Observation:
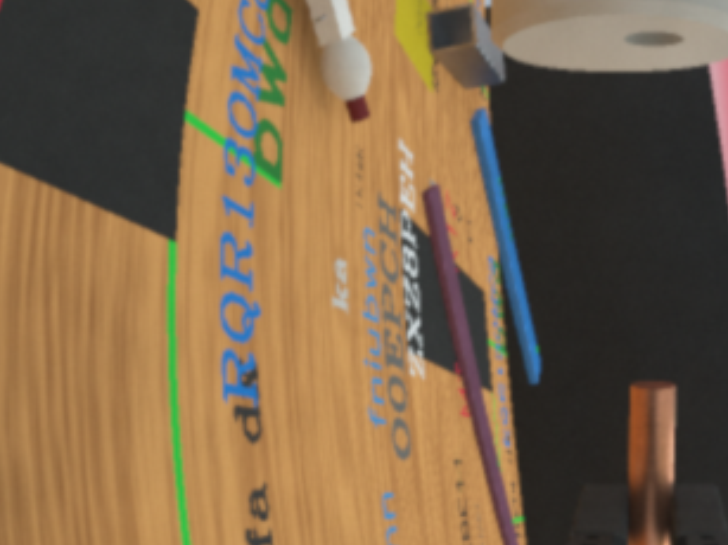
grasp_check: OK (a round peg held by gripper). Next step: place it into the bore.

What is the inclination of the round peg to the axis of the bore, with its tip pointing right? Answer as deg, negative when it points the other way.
1

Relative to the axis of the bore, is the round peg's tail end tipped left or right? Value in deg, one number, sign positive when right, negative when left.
-1

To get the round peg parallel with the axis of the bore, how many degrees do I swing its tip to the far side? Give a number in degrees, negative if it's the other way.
-1

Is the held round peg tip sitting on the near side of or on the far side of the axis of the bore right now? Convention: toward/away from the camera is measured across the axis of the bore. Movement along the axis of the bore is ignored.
far side
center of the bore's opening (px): (653, 39)
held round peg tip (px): (653, 385)
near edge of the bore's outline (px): (653, 31)
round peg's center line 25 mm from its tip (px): (649, 520)
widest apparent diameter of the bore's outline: 60 px
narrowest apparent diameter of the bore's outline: 15 px
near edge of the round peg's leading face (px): (653, 389)
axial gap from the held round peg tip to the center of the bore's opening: 0.0576 m
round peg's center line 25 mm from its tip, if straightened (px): (652, 519)
